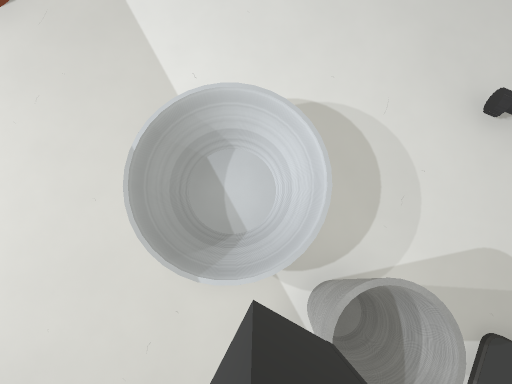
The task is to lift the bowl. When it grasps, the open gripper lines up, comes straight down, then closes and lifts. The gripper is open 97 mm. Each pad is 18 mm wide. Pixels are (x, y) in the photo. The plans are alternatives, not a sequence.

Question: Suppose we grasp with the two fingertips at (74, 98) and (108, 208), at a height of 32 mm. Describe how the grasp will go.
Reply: The fingers miss it, and close on air.

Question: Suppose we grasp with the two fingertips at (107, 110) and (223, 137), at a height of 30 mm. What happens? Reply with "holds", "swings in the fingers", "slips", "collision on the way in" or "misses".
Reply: swings in the fingers

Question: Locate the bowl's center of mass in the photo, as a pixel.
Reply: (230, 185)
